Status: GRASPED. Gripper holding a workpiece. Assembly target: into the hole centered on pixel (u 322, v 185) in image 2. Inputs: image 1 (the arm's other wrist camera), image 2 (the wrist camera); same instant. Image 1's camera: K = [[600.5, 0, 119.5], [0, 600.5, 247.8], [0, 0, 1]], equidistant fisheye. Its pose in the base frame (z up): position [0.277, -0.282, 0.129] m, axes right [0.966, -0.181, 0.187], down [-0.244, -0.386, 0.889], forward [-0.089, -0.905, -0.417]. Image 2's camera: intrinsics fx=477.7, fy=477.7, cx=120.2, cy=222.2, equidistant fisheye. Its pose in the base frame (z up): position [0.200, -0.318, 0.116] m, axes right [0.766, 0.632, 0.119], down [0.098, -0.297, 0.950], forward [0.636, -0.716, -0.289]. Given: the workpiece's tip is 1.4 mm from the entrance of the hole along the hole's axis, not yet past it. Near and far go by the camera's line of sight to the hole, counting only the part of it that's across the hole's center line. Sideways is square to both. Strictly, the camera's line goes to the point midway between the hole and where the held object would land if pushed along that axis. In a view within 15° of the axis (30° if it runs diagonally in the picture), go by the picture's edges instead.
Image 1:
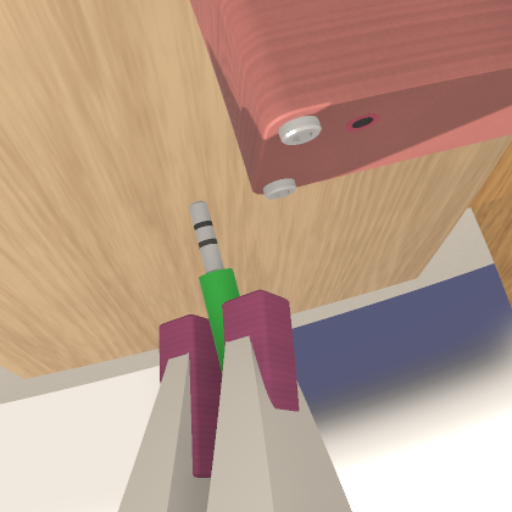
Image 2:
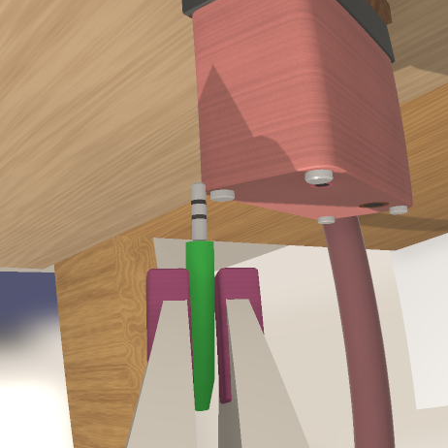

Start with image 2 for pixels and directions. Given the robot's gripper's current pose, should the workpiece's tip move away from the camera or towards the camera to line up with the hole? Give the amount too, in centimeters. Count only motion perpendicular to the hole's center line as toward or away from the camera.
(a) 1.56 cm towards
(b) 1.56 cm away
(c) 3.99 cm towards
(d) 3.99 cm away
b

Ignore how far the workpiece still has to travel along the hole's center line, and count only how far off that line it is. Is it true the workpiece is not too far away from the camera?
Yes
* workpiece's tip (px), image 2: (198, 183)
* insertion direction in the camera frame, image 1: [-0.22, -0.95, 0.24]
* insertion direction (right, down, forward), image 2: [0.00, -0.99, 0.15]
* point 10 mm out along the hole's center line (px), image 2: (324, 222)
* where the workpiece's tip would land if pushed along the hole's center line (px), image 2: (197, 177)
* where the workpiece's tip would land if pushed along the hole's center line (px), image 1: (195, 196)
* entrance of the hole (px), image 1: (362, 122)
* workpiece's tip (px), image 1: (197, 203)
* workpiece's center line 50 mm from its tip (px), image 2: (200, 397)
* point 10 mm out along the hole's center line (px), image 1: (382, 177)

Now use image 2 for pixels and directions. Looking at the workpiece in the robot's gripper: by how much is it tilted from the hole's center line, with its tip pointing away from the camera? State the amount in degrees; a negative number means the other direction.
0
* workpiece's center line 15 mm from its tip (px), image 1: (217, 279)
